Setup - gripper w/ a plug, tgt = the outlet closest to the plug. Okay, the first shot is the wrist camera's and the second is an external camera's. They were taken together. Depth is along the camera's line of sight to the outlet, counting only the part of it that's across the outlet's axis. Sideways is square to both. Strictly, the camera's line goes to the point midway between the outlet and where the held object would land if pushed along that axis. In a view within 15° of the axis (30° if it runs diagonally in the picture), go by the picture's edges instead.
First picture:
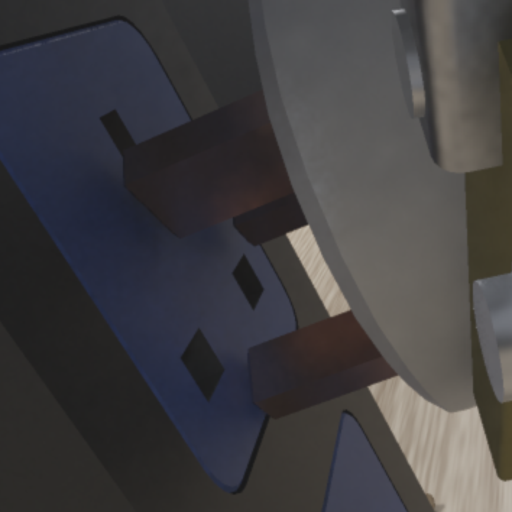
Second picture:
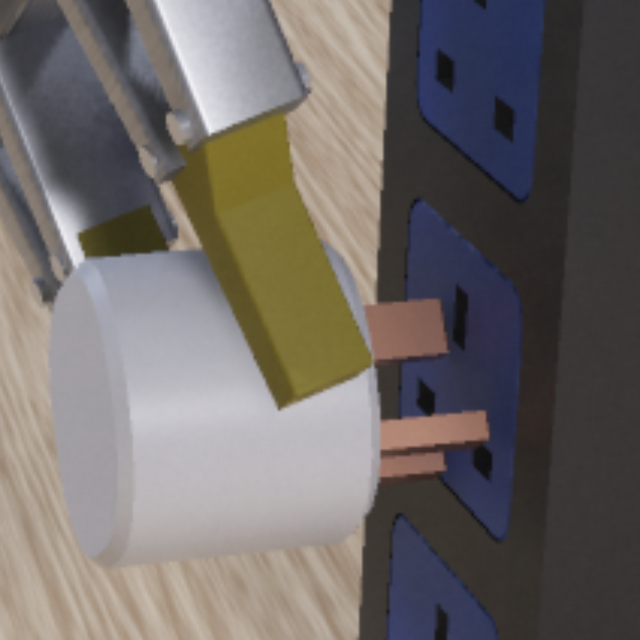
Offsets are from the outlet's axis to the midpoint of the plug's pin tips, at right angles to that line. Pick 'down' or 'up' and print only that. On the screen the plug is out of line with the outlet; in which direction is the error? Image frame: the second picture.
down
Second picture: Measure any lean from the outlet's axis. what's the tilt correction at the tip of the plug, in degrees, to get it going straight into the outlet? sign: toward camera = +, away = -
-3°
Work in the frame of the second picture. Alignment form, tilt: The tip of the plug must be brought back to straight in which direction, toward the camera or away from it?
The tip must be brought back 3° away from the camera.
